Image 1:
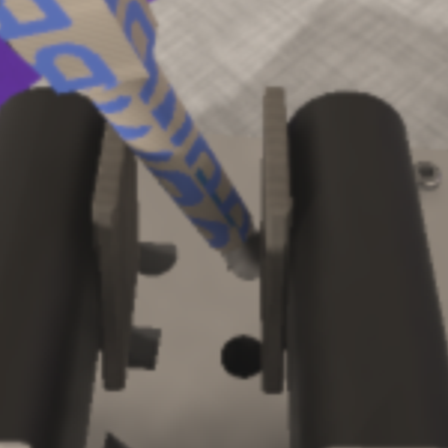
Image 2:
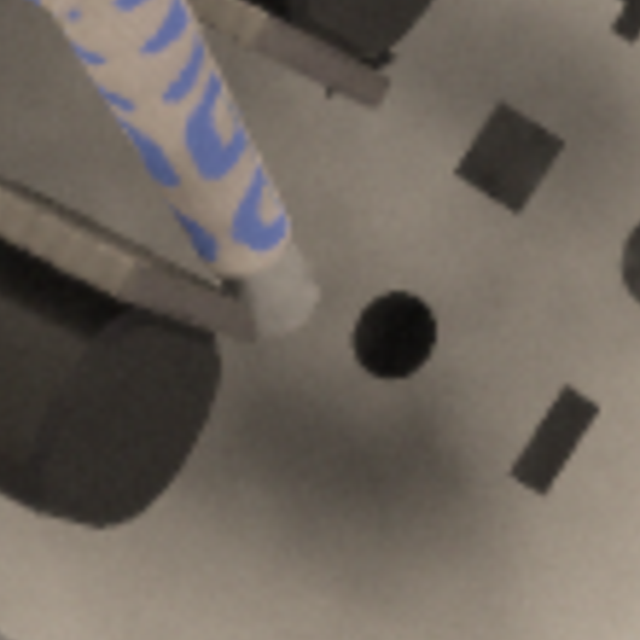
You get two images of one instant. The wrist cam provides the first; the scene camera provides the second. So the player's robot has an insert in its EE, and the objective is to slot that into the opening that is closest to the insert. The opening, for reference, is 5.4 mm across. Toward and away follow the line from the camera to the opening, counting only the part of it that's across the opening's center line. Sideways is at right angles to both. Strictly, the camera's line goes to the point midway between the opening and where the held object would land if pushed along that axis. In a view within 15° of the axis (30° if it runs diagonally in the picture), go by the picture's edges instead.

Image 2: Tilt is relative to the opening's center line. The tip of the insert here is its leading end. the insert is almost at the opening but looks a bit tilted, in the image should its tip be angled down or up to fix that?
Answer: its tip should be angled up.
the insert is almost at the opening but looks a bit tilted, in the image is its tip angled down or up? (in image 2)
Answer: its tip is angled down.
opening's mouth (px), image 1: (243, 356)
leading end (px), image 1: (252, 260)
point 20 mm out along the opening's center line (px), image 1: (241, 244)
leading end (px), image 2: (278, 302)
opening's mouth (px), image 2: (394, 335)
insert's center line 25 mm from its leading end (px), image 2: (149, 59)
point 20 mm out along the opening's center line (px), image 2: (267, 273)
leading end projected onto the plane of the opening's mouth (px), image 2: (387, 353)
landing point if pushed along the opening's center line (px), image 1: (253, 355)
